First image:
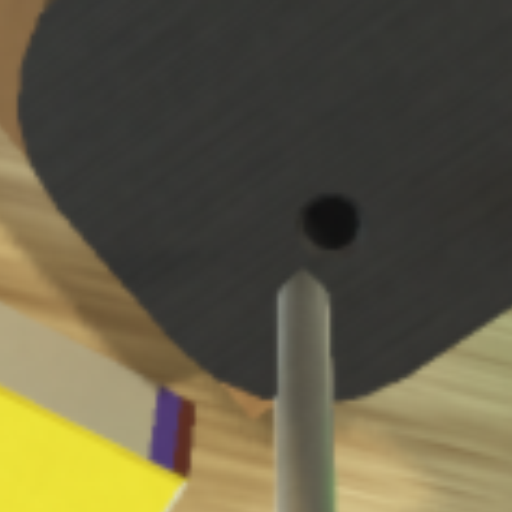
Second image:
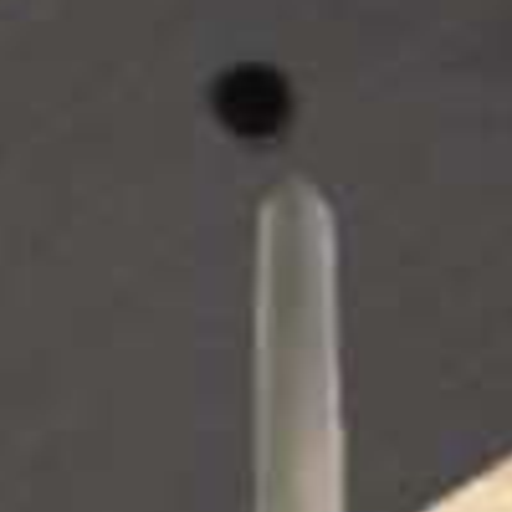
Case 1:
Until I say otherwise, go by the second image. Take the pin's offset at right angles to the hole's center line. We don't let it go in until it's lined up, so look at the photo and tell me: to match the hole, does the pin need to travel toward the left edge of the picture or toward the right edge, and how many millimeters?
Toward the left edge, 2 mm

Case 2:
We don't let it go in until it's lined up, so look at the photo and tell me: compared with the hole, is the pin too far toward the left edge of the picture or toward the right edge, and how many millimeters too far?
Toward the right edge, 2 mm

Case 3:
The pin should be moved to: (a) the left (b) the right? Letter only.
a
